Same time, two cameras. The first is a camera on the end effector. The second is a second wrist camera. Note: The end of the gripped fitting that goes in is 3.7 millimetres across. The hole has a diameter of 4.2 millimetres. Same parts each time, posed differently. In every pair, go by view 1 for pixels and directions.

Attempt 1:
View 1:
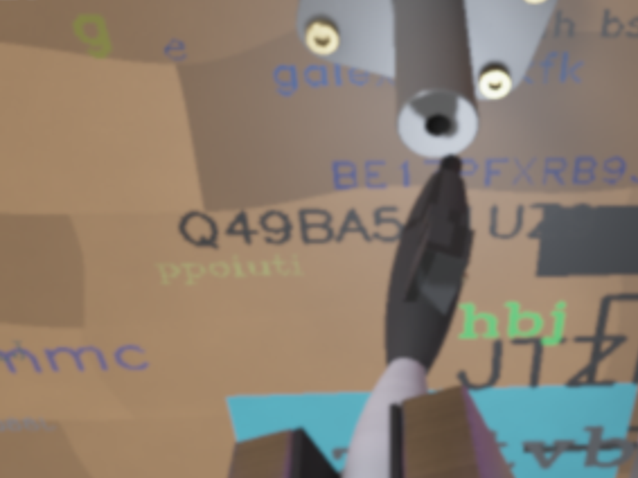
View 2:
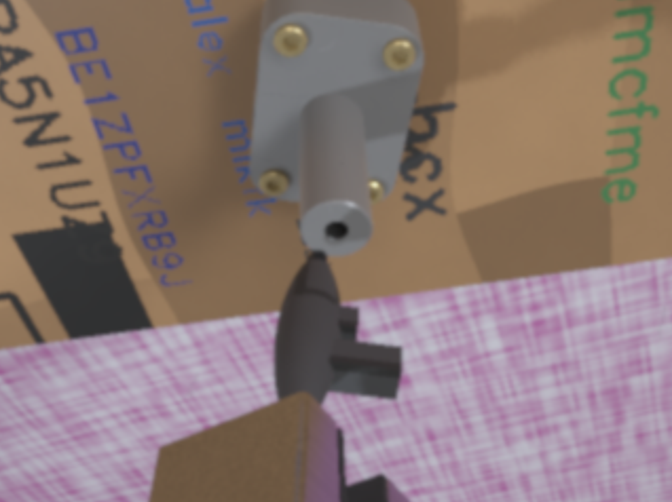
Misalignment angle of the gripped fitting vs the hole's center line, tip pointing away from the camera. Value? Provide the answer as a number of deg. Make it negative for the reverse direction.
-2.1
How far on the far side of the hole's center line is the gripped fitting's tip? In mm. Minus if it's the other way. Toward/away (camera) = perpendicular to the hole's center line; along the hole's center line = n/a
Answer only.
4.1

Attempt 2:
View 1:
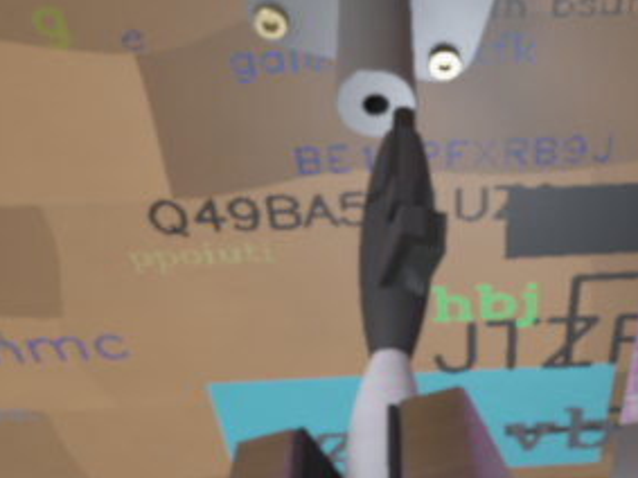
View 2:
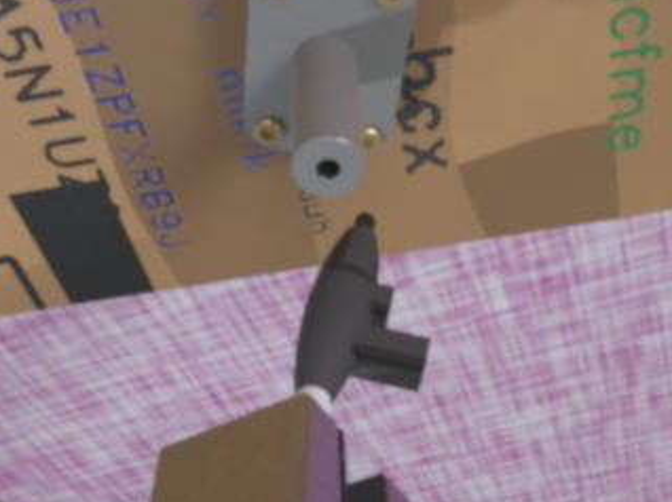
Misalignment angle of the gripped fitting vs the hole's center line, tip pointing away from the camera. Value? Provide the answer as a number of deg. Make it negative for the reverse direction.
-12.8
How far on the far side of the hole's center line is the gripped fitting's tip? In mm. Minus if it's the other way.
-5.8

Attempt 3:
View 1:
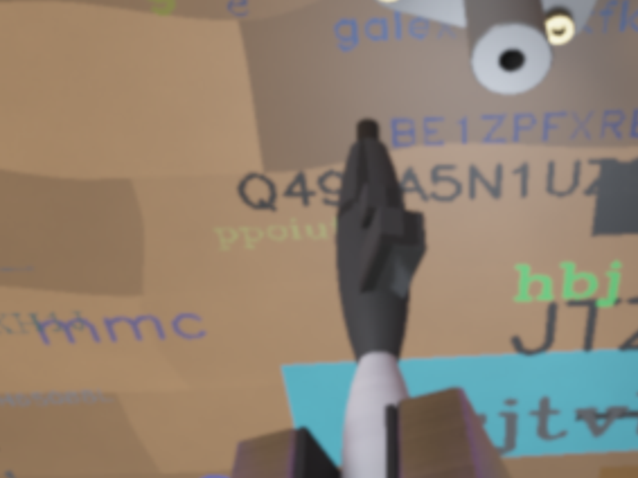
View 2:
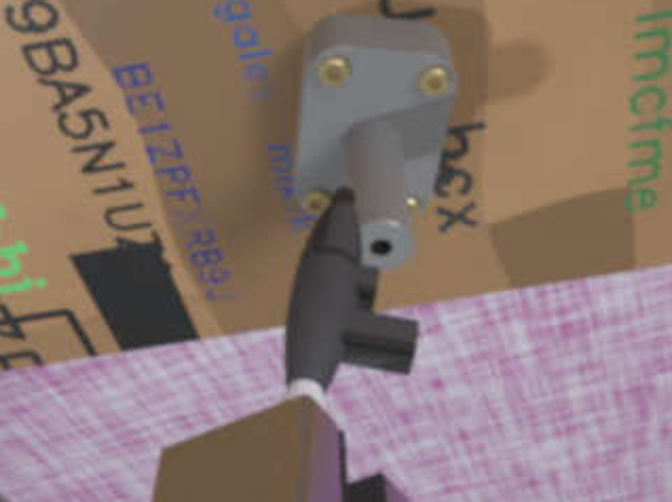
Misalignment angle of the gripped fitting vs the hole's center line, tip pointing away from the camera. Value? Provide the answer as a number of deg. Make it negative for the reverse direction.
-10.6
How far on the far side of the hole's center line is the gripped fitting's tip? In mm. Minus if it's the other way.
2.4

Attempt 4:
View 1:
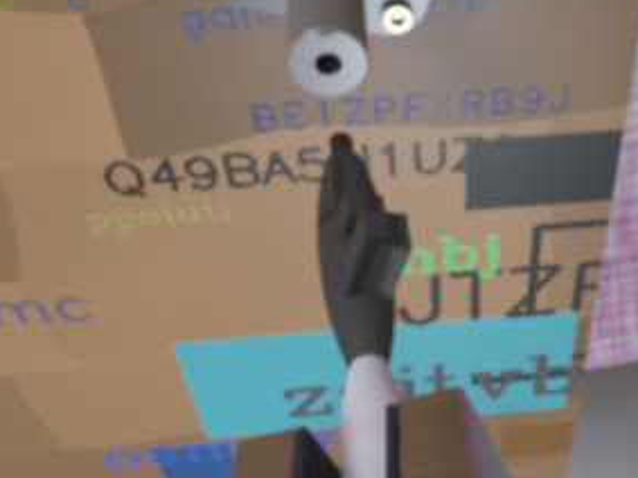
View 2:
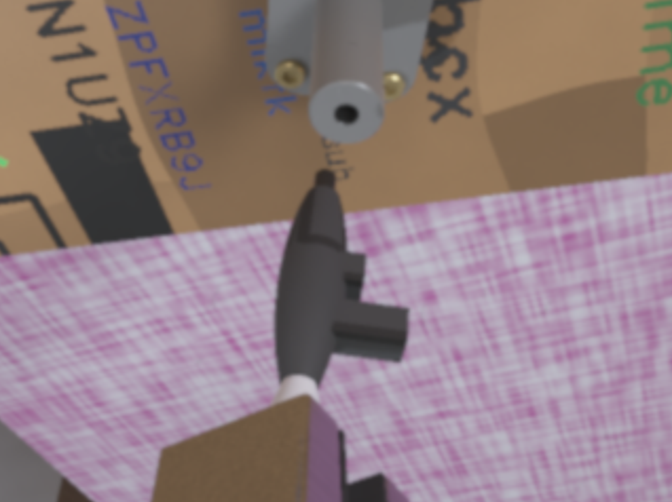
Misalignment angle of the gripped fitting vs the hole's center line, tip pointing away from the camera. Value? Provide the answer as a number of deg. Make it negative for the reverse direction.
-4.1
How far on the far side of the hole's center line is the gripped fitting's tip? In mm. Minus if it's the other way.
3.5

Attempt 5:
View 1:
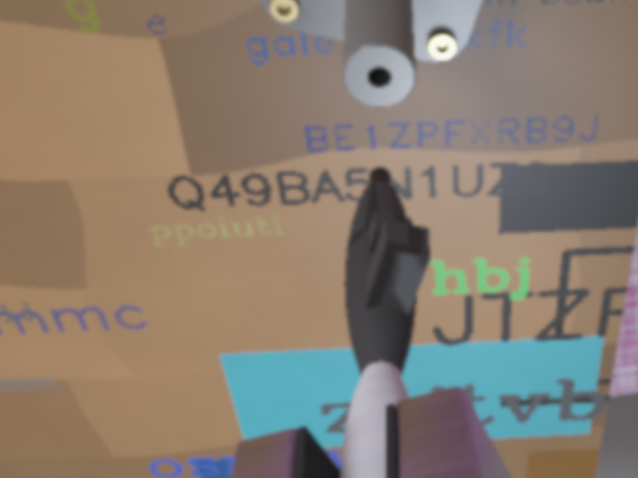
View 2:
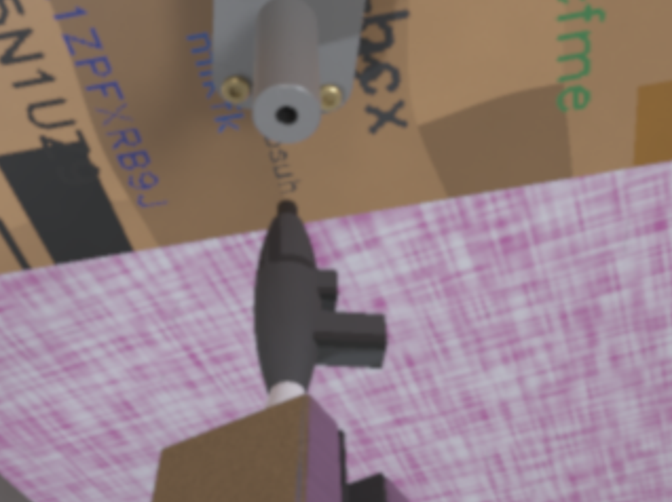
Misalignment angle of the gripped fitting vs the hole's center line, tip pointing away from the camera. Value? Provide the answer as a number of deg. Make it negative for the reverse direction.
0.0
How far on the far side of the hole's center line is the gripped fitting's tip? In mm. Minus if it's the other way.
0.0
